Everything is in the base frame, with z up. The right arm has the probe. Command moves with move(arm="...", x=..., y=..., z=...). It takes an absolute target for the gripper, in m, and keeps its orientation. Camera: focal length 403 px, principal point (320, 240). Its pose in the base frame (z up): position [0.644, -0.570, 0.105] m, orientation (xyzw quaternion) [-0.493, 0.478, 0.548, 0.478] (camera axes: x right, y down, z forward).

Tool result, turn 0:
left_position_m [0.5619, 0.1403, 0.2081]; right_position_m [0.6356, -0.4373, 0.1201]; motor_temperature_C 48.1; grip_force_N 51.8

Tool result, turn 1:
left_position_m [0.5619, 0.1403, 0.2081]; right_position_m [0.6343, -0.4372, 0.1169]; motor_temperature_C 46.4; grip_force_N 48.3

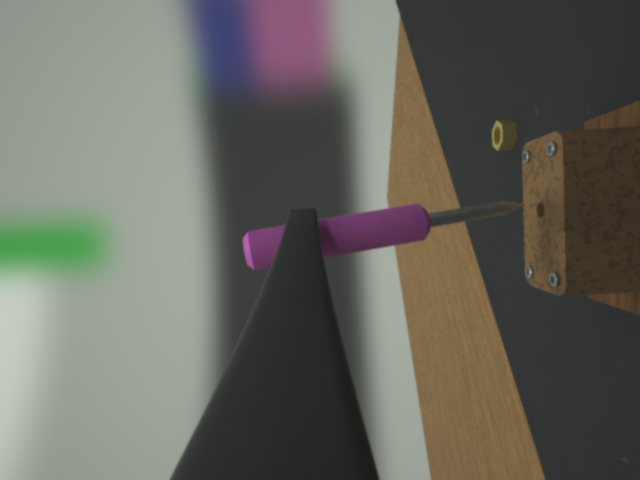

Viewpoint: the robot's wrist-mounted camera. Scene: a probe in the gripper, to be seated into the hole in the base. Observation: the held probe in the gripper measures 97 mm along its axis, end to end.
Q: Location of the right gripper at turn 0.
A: [0.6356, -0.4373, 0.1201]
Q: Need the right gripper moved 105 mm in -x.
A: move(arm="right", x=0.5293, y=-0.4372, z=0.1169)
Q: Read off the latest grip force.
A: 48.3 N
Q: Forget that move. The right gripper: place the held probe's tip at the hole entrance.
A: move(arm="right", x=0.6318, y=-0.4323, z=0.1089)
